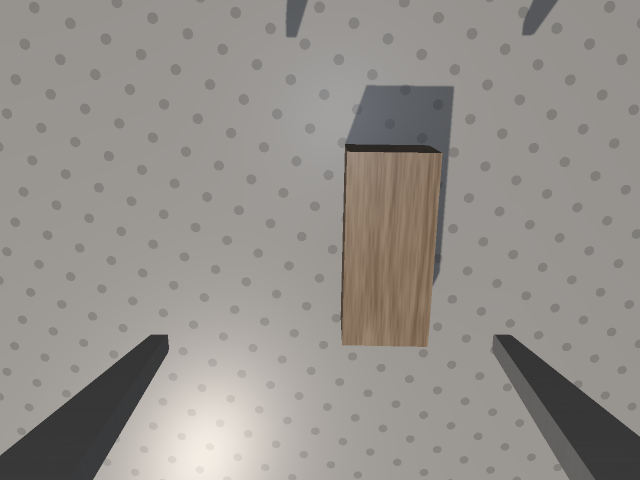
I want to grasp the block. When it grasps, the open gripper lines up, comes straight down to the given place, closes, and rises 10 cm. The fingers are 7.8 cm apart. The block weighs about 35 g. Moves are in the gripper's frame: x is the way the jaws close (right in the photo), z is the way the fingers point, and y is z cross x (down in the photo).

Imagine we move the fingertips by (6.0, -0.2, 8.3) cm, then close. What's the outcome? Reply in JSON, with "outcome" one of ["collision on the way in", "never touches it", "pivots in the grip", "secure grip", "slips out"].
{"outcome": "collision on the way in"}
